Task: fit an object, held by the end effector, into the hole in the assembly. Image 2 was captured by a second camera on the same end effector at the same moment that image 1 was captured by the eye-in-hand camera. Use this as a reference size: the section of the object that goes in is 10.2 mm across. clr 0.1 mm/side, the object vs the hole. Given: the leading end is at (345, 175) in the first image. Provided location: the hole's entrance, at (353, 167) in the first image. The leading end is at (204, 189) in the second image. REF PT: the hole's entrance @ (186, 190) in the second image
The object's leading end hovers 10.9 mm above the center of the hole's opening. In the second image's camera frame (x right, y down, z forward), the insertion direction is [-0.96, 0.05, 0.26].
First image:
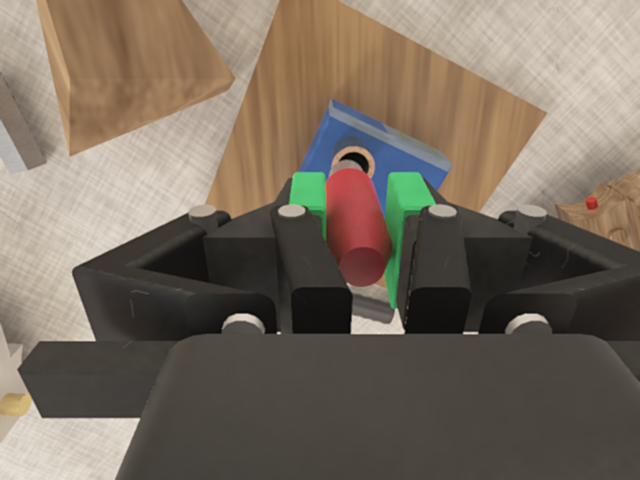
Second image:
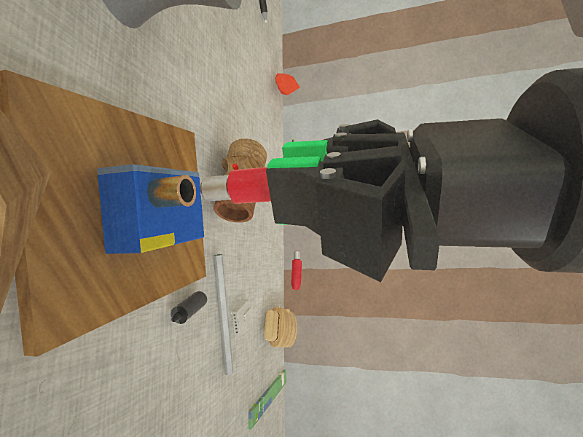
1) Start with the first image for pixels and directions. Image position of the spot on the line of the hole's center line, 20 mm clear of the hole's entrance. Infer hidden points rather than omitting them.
(358, 189)
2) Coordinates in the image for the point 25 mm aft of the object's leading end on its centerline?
(351, 208)
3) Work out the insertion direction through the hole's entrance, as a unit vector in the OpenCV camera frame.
[-0.01, -0.46, 0.89]
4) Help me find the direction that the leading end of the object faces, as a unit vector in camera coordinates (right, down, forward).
[-0.01, -0.46, 0.89]
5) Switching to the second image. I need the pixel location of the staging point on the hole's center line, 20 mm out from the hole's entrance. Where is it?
(228, 187)
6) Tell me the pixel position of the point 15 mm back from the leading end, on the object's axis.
(237, 186)
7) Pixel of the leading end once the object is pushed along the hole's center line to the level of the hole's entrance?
(182, 191)
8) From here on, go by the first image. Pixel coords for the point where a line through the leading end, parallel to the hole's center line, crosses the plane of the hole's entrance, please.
(343, 164)
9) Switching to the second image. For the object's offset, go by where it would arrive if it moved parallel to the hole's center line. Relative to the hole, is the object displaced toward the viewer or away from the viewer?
Toward the viewer
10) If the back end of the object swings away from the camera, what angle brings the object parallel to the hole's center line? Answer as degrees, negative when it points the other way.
0
